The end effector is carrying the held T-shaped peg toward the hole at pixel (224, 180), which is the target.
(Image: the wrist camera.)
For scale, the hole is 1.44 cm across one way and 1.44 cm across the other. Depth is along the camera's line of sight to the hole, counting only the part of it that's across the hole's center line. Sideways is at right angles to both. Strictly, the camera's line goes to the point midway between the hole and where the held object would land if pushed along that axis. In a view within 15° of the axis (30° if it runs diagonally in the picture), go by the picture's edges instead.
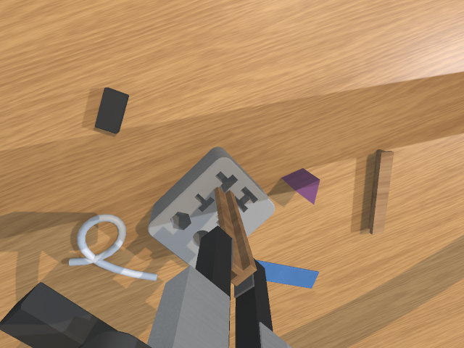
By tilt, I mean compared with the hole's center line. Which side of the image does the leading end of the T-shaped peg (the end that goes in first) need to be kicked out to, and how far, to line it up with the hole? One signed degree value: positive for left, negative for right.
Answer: 4°
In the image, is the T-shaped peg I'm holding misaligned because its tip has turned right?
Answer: Yes
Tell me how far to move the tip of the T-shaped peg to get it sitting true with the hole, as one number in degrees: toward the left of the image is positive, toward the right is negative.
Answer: 4°
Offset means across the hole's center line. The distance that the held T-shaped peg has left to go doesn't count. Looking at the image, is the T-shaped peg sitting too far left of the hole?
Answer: Yes
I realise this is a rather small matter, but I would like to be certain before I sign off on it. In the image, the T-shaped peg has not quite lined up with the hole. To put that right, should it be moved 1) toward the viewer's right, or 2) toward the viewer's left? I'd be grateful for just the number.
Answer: 1
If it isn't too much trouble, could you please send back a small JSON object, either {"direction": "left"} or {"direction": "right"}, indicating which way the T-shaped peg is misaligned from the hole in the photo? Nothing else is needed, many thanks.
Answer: {"direction": "left"}
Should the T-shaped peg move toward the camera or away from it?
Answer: toward
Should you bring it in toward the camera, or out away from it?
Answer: In toward the camera
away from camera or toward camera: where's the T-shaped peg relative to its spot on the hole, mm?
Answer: away from camera, 8.3 mm
